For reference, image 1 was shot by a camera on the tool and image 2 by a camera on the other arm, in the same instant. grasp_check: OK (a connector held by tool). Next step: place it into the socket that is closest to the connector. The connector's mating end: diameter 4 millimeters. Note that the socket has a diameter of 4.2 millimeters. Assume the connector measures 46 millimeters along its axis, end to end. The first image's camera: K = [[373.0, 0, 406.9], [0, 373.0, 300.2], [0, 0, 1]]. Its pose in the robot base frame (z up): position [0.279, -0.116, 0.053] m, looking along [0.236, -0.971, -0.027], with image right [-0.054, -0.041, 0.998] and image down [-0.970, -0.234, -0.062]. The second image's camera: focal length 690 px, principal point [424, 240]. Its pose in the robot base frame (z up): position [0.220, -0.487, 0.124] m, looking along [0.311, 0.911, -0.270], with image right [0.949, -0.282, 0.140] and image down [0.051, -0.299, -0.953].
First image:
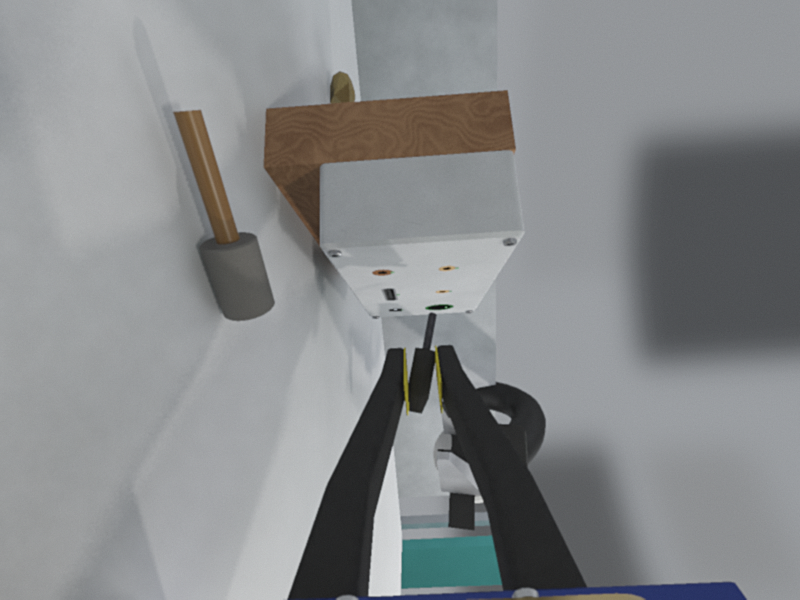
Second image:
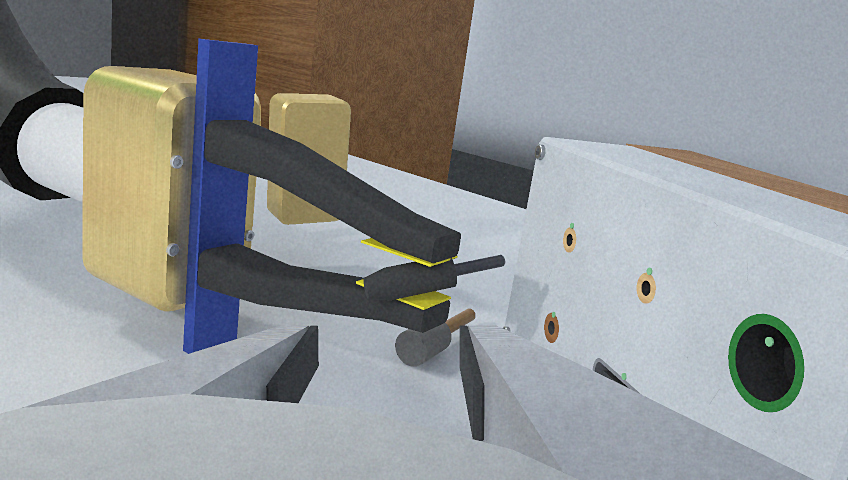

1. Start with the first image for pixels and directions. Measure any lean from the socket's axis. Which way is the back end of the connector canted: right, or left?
It's canted left.

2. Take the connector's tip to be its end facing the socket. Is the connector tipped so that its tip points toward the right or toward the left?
Its tip points toward the right.

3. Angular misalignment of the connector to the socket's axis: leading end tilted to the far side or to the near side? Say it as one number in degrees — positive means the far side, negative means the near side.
1.6

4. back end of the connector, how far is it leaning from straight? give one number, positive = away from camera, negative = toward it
-1.6°
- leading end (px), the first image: [433, 313]
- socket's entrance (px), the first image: [446, 268]
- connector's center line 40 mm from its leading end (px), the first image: [417, 398]
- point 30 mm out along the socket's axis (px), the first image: [451, 328]
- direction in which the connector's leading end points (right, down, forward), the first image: [0.20, -0.95, 0.23]
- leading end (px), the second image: [503, 260]
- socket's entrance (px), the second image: [569, 239]
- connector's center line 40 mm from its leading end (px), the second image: [385, 284]
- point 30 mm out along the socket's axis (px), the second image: [486, 235]
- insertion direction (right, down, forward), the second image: [0.95, 0.05, 0.31]
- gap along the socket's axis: 22.1 mm
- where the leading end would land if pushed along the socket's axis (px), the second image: [563, 262]
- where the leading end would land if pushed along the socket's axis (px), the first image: [429, 269]

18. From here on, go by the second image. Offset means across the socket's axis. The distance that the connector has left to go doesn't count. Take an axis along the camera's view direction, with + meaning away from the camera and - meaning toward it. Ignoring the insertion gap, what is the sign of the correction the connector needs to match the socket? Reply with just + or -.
-

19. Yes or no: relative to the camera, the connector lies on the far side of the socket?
Yes

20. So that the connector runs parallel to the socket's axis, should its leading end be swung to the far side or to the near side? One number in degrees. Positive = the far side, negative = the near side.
4.8
